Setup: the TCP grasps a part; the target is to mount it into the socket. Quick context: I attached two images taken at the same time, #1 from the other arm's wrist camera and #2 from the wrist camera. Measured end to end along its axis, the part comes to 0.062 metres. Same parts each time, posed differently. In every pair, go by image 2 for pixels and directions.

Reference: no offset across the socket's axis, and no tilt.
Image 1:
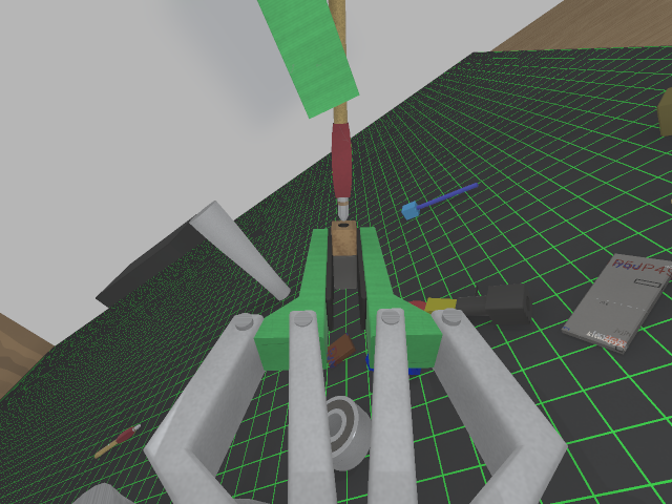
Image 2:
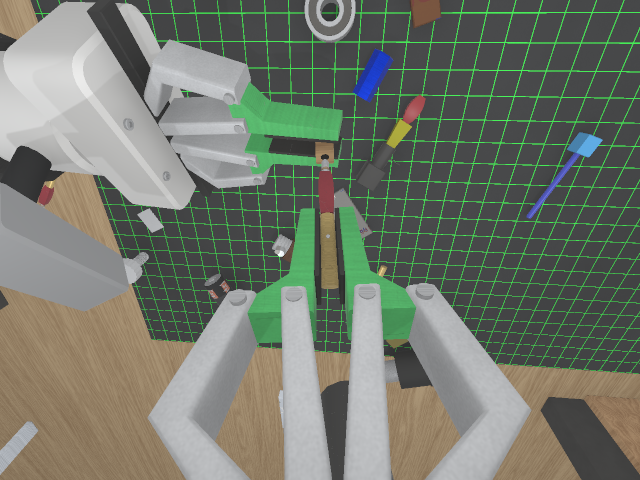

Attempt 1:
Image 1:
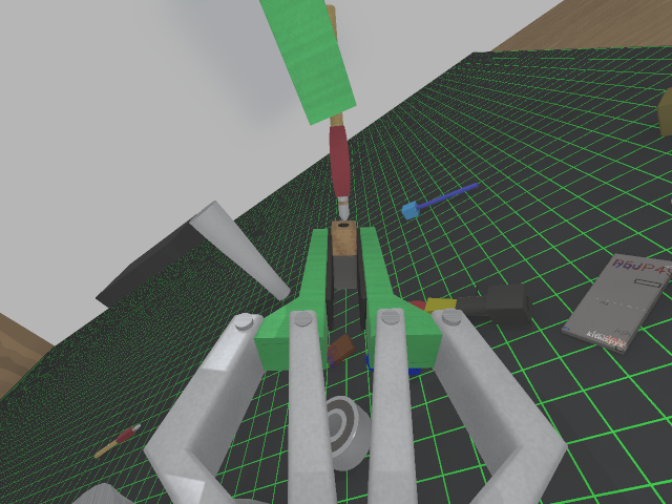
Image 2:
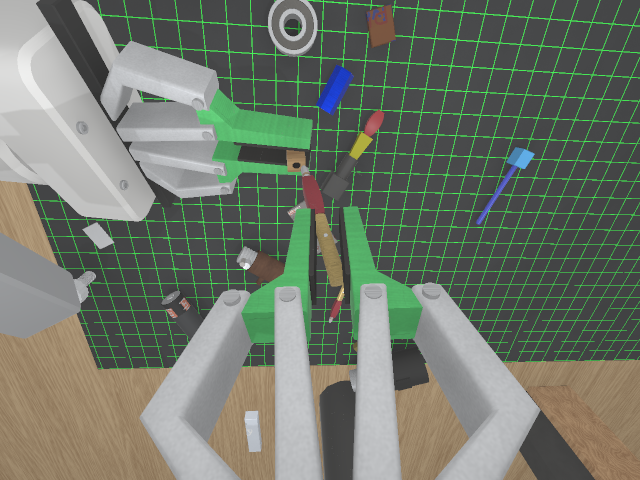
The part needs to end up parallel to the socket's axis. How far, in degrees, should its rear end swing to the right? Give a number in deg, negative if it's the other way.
-7

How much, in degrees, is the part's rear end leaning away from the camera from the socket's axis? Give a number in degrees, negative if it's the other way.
-2
